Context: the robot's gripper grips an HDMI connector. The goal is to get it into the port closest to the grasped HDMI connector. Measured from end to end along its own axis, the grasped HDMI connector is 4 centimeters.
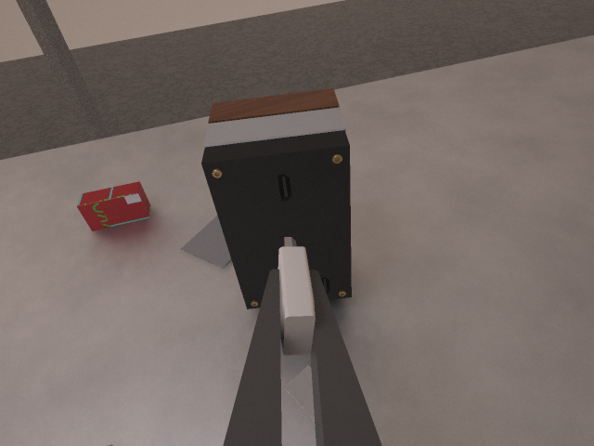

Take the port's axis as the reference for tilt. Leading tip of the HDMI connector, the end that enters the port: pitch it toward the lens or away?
Toward the lens
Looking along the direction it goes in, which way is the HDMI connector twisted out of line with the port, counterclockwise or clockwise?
It's twisted 9° clockwise out of line.
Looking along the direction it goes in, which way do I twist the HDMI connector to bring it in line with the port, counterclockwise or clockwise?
Twist it 9° counterclockwise.
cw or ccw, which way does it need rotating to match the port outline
ccw
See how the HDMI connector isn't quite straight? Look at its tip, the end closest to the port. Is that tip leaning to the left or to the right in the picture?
Left
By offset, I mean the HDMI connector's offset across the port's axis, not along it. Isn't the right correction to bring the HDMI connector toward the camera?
Yes
